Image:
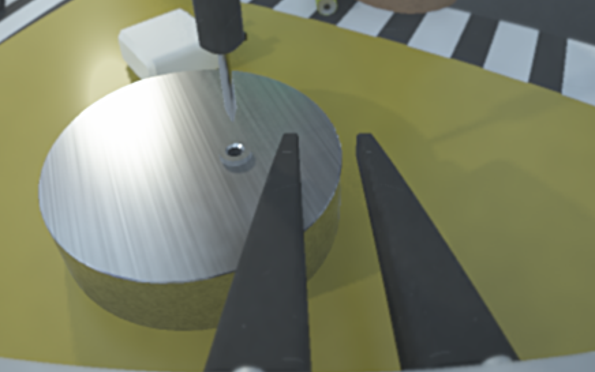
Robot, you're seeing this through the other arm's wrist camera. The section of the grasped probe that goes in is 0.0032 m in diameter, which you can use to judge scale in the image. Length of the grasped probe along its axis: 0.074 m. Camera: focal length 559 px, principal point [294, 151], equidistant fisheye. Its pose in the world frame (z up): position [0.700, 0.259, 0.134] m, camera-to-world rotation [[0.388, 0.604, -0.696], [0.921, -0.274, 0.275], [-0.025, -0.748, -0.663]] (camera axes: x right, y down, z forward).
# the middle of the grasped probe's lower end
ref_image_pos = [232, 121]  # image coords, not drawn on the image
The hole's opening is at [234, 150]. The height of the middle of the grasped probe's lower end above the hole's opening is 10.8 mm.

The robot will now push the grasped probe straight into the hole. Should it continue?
Yes. It's lined up and straight, so guide it straight in.
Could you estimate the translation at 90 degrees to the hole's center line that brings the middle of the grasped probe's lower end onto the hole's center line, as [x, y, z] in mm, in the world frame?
[-0.2, -0.4, 0.0]
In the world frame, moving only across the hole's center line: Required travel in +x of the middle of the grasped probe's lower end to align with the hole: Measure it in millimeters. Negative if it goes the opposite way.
-0.2
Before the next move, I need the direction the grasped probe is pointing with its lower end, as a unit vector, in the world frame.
[0.01, 0.01, -1.00]
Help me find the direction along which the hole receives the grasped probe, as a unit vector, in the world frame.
[0.00, 0.00, -1.00]
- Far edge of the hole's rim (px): [234, 145]
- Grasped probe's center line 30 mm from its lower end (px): [220, 28]
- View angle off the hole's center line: 49 degrees
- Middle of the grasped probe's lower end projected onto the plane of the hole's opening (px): [236, 150]
